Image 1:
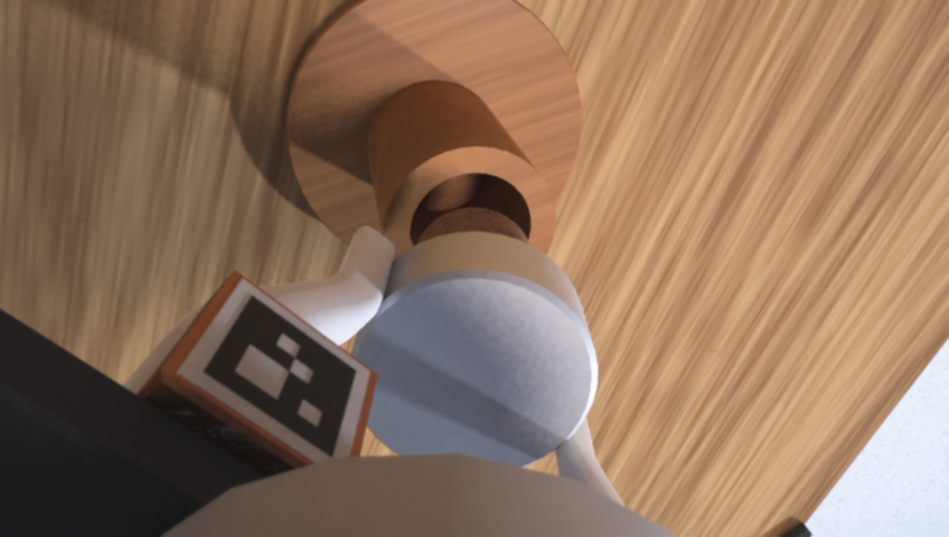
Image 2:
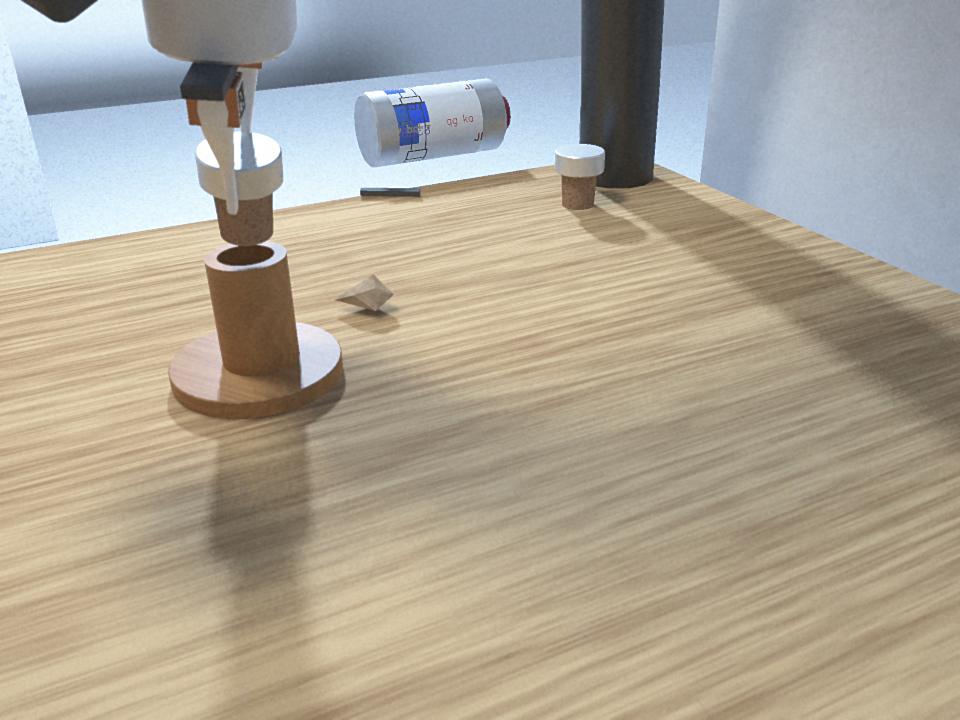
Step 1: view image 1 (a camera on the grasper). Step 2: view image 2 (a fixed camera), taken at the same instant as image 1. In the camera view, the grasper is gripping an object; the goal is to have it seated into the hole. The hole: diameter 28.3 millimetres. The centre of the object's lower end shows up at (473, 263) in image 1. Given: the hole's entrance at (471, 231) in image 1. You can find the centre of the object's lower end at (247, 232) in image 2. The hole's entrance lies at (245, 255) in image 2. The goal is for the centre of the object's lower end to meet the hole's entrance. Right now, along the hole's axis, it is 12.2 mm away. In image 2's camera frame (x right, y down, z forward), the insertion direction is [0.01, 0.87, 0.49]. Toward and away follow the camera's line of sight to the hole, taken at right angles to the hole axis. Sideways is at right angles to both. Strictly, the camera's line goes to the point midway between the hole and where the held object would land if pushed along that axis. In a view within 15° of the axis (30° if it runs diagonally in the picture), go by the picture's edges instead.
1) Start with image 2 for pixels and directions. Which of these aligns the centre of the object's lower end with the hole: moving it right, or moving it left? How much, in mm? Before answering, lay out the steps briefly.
Tip at (247, 232), hole at (245, 255)
Gap along the axis ≈ 12.2 mm
Pushed straight in, it lands at (250, 255)
Its miss has a component of 4.8 px right
Scale that way ≈ 2.07 px/mm
Offset = 4.8 / 2.07 = 2.3 mm
Final answer: 2.3 mm left
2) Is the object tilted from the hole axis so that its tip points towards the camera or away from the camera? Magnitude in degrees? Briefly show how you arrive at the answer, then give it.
If it were straight, the object would be seen about 70° from end-on
It's seen about 58° from end-on
Its tail end leans 70 - 58 = 12° towards the camera, so its tip points away from the camera
Final answer: 12° away
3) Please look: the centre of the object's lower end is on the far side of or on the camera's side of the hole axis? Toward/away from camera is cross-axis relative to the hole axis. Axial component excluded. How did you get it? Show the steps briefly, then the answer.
Image 2: tip at (247, 232), hole at (245, 255)
Image 1: tip at (473, 263), hole at (471, 231)
Let g be the gap along the axis, d the offset away from image 2's camera, and s the offset to the right in image 2
s ≈ 2.3 mm
In image 2 it looks 11.0 mm out along the axis: 0.93 g + 0.36 d = 11.0
In image 1 it looks -2.4 mm across the axis (right is positive): 0.63 d - 0.78 s = -2.4
Solving: g = 12.2 mm, d = -1.0 mm
Final answer: Camera's side
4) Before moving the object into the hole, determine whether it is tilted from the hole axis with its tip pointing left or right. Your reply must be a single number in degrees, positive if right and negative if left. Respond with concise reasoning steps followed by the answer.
Tip at (247, 232)
30 mm back along its center line: (241, 177)
If it were straight, that would be at (237, 172)
The difference has a component of 2.6 px right
At about 2.18 px/mm, that's 2.6 / 2.18 = 1.2 mm
Its tail end leans asin(1.2 / 30) = 2° that way, so its tip points left
Final answer: -2
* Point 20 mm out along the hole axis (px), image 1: (490, 274)
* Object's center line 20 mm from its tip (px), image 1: (473, 309)
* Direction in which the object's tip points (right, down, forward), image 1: [0.00, -0.43, 0.90]
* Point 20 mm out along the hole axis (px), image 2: (239, 216)
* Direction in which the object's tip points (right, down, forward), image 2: [-0.08, 0.76, 0.64]
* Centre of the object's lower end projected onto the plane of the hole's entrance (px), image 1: (462, 237)
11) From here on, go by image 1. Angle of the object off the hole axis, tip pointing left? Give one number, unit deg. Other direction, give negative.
-9
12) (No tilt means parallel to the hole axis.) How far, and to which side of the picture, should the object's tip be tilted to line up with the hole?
9° to the left
